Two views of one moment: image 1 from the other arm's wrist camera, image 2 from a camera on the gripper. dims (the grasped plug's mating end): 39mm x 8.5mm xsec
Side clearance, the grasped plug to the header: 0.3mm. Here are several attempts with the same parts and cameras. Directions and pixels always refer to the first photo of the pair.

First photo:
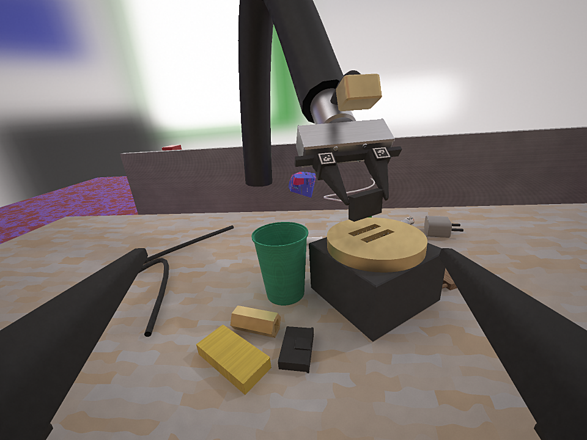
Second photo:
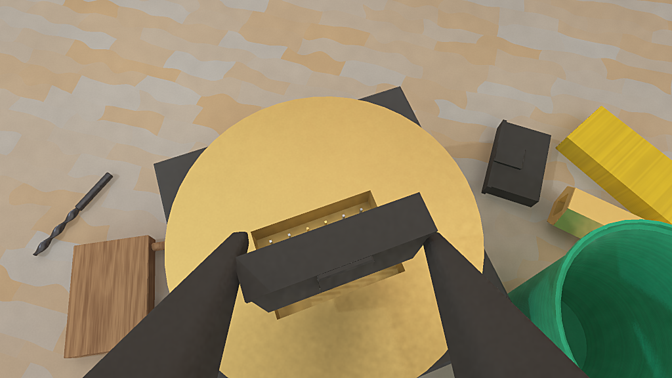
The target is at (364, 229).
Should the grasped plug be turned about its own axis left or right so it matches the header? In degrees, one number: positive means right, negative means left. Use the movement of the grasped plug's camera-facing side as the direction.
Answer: 0

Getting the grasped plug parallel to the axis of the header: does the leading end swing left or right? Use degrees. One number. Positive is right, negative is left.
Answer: 0

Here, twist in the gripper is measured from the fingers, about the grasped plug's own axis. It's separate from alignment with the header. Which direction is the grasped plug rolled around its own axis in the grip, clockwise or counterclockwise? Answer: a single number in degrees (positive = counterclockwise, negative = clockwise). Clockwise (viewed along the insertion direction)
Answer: 20

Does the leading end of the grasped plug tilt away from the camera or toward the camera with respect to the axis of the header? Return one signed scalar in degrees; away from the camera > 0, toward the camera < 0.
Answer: 0

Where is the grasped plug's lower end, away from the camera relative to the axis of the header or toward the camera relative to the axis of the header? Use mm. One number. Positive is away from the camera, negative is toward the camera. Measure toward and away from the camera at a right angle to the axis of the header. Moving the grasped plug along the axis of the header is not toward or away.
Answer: 0

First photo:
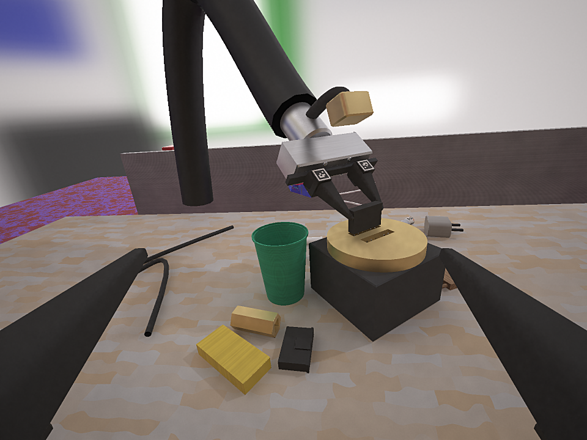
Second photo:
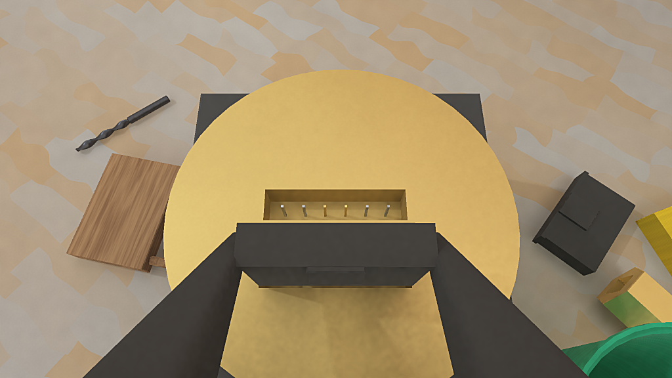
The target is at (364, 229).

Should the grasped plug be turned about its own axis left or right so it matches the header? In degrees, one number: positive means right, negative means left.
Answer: 0

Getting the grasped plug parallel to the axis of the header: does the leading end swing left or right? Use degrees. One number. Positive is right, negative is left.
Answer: 0

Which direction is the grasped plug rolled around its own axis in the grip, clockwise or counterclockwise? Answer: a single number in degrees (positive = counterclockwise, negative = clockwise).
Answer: 0

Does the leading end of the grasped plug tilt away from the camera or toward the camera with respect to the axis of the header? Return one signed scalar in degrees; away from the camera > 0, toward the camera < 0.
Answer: 0

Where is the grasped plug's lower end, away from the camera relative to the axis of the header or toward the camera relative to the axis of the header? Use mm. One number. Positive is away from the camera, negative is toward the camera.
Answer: 0

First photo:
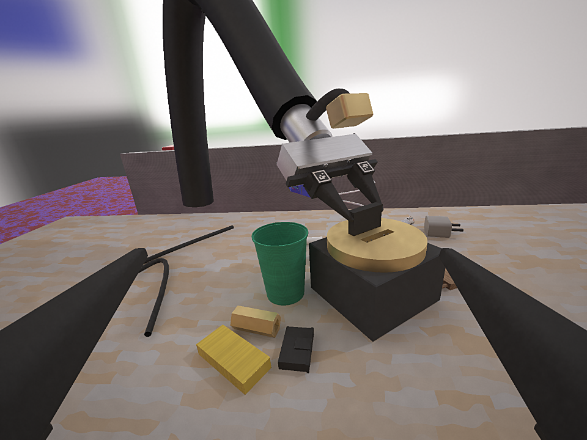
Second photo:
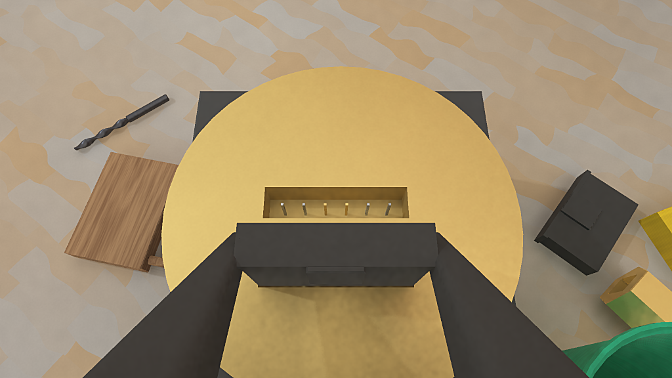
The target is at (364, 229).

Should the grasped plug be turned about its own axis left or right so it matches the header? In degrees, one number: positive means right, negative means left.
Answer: 0

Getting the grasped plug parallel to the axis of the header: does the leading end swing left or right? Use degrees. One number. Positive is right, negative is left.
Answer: 0

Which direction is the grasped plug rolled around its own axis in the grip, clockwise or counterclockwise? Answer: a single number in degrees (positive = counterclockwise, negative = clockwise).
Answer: 0

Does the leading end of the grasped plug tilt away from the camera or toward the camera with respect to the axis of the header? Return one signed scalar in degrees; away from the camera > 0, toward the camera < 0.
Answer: 0

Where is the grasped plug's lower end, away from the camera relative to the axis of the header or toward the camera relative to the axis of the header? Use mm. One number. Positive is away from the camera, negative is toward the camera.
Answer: 0

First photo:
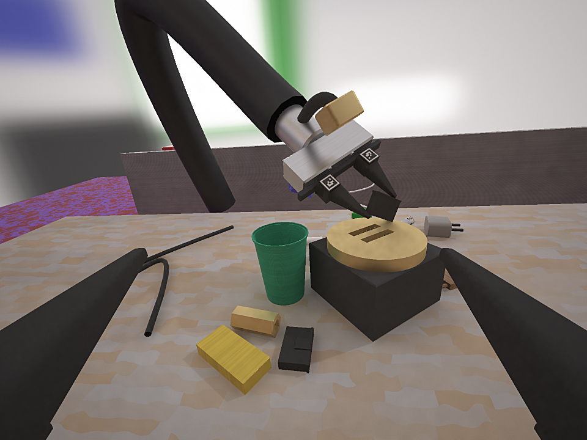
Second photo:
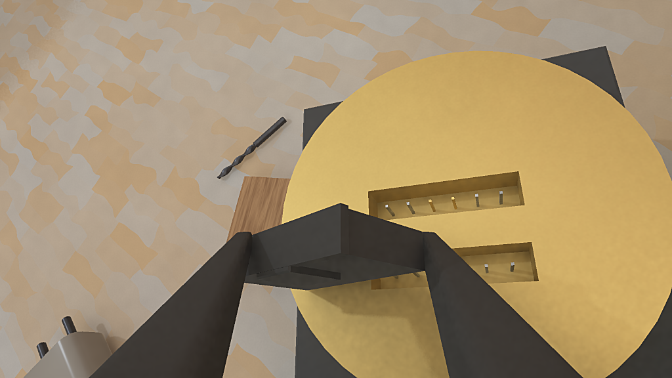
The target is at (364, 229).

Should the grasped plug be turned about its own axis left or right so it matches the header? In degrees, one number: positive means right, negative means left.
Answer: 0

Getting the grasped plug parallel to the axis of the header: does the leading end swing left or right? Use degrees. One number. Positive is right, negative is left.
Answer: 18

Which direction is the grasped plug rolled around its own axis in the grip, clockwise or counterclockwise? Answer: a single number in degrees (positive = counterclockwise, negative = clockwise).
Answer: 0

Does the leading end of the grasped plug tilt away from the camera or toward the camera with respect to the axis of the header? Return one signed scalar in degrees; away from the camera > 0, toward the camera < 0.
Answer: -20

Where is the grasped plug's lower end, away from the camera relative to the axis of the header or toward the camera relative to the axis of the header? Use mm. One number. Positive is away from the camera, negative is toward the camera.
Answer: 15

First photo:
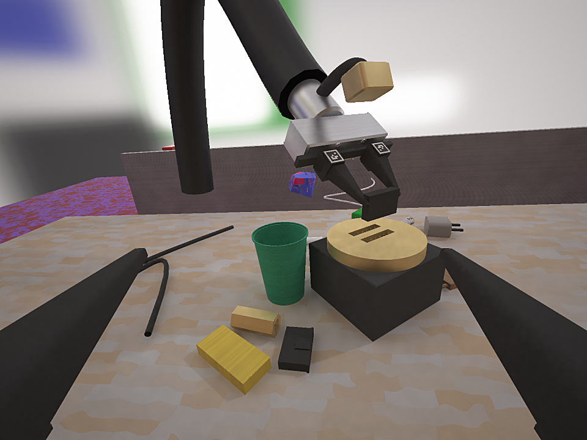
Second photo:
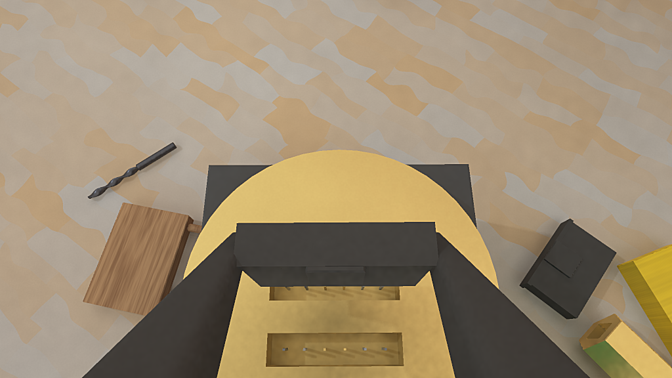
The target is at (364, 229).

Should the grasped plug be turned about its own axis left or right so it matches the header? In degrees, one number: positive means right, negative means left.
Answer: 0

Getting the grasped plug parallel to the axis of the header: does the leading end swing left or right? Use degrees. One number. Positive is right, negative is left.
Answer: 2

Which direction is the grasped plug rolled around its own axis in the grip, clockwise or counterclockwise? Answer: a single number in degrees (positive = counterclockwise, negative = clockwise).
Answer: 0

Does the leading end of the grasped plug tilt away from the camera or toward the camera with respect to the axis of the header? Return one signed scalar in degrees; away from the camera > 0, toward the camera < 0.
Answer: 1

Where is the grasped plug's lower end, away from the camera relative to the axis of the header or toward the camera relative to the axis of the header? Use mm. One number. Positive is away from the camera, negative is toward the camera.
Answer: -14
